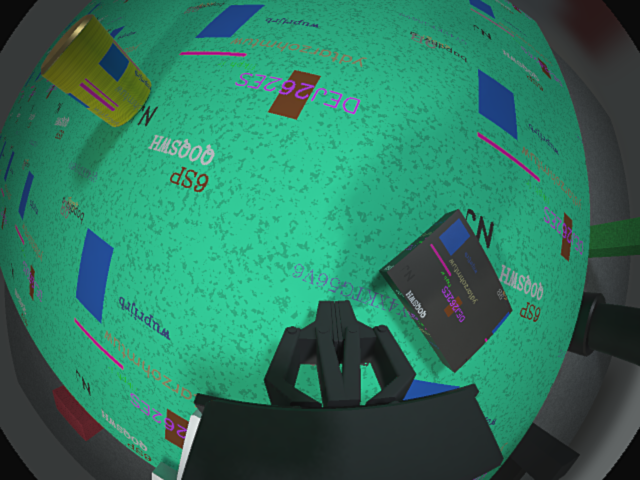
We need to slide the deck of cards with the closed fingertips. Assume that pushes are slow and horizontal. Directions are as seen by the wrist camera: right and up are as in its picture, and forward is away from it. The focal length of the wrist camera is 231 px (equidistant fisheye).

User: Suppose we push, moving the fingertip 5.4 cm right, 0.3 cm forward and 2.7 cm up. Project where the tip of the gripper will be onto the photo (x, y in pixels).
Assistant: [415, 268]

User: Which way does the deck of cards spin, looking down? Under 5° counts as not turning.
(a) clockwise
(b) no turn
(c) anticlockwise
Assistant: a

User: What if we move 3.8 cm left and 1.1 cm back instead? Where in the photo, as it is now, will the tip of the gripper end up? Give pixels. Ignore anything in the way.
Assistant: [269, 318]
